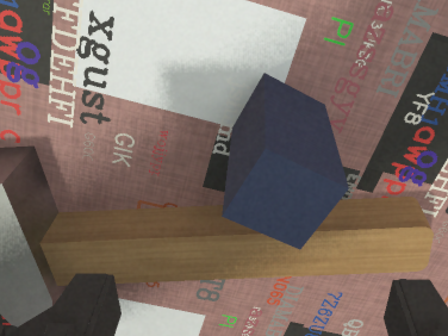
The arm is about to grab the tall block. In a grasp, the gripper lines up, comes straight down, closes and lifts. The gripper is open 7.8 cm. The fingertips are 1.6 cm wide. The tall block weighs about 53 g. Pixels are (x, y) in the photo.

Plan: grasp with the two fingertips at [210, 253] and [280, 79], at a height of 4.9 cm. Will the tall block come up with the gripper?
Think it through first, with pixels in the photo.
Way in: clear.
The fingers overlap it by 1.6 cm from their tips.
Width at the pads: 3.0 cm
Once gripped, the pads press on it head-on.
Weight: about 53 g
Center of mass: [280, 152], 1.3 cm horizontally from the middle of where it's gripped
The pads can hold that.
Answer: Yes.
